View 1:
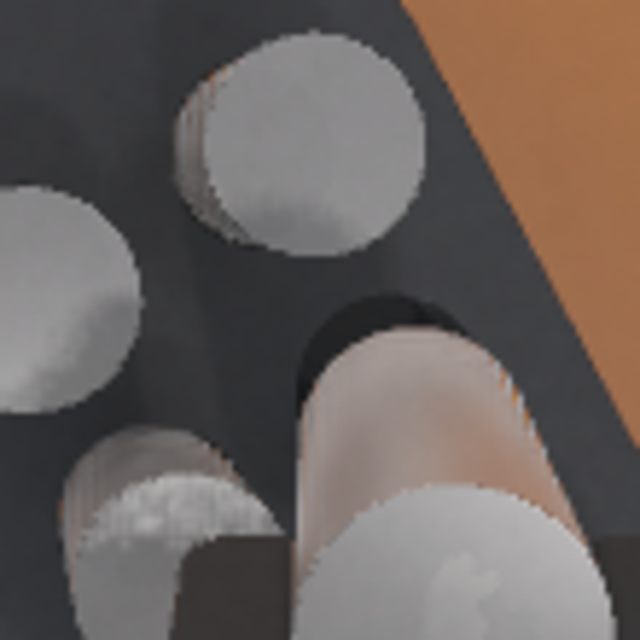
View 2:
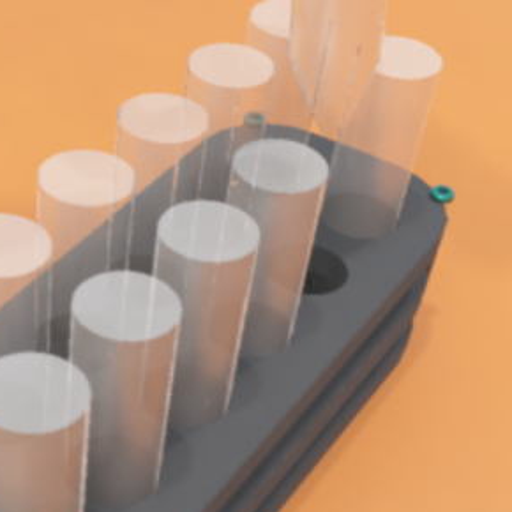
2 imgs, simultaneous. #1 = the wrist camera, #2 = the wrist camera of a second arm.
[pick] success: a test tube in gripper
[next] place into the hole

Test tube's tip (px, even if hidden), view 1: (406, 402)
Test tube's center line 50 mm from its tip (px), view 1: (441, 581)
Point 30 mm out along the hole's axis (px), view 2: (339, 128)
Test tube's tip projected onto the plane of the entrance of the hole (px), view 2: (303, 258)
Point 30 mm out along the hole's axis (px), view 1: (456, 423)
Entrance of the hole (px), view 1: (391, 390)
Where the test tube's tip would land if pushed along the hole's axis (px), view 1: (354, 375)
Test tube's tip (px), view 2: (331, 131)
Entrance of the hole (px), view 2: (306, 268)

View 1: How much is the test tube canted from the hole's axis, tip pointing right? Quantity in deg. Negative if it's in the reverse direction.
7

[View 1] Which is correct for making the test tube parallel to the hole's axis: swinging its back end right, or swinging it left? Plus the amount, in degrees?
Right, 7°

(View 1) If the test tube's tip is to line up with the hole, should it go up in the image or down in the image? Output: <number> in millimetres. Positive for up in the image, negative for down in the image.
-1.3

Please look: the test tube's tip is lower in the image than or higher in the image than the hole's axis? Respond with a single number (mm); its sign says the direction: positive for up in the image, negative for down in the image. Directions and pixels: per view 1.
1.3

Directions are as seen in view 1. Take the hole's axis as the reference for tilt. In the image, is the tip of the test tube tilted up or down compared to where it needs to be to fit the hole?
up
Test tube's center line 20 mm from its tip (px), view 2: (337, 19)
